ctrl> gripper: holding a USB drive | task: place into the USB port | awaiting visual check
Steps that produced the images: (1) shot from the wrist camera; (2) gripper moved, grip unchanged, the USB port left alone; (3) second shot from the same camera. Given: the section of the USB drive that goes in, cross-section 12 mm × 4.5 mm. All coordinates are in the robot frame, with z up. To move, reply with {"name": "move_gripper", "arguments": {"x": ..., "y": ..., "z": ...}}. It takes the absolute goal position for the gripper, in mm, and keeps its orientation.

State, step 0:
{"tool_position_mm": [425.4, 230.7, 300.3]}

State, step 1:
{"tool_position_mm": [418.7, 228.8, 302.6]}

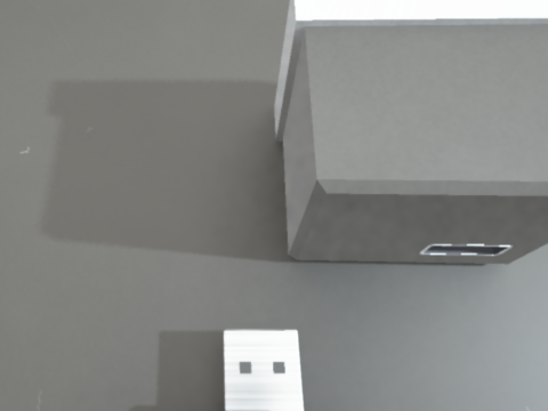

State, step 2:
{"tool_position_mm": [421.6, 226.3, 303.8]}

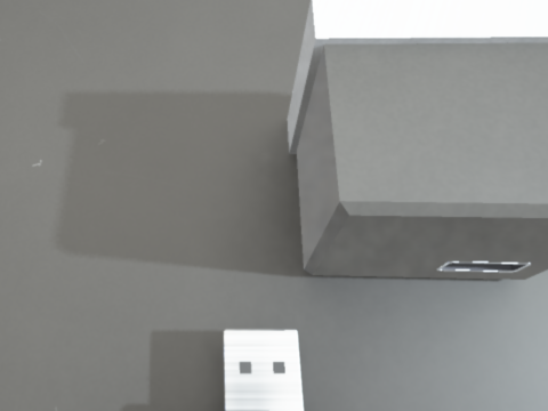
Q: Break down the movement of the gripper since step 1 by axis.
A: [2.9, -2.5, 1.2]
